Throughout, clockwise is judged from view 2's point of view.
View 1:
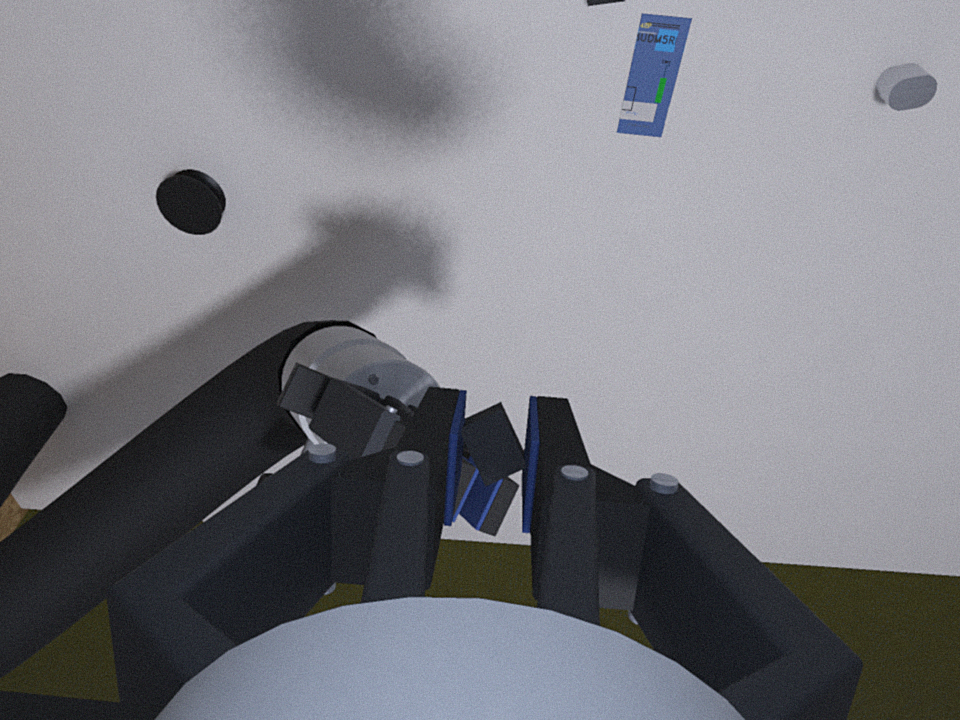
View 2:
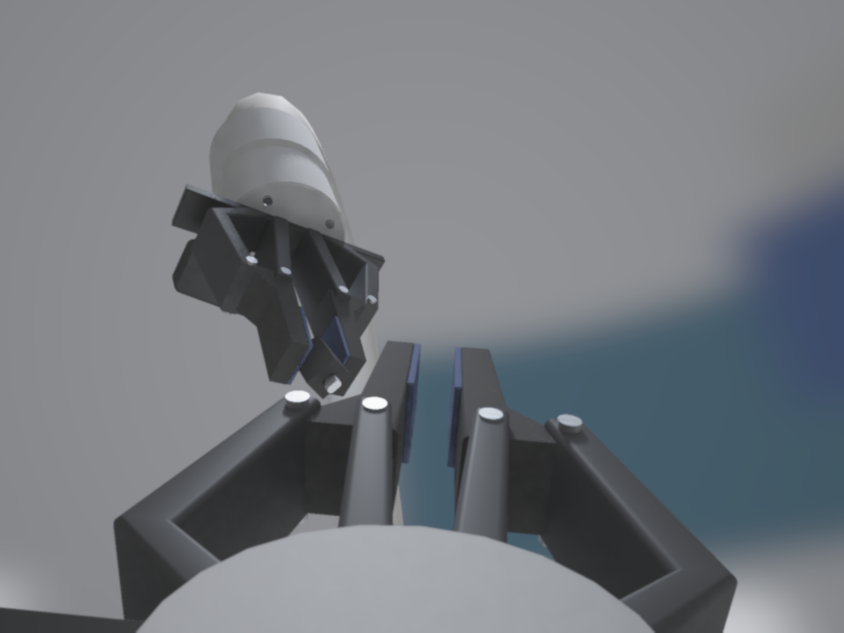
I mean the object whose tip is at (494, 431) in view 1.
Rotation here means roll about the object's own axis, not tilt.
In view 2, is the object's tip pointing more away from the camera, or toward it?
Toward

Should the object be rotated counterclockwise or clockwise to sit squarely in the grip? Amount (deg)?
30 degrees counterclockwise
